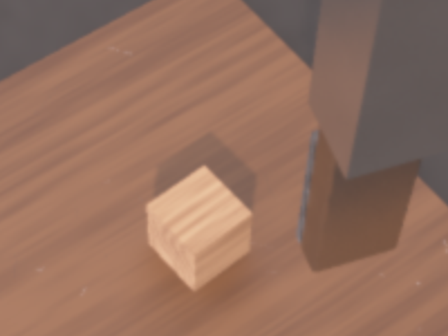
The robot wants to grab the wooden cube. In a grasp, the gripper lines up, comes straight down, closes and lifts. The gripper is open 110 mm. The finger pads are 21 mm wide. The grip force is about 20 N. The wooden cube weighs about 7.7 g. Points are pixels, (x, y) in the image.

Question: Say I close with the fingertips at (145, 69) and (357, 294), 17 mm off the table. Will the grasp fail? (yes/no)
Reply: yes
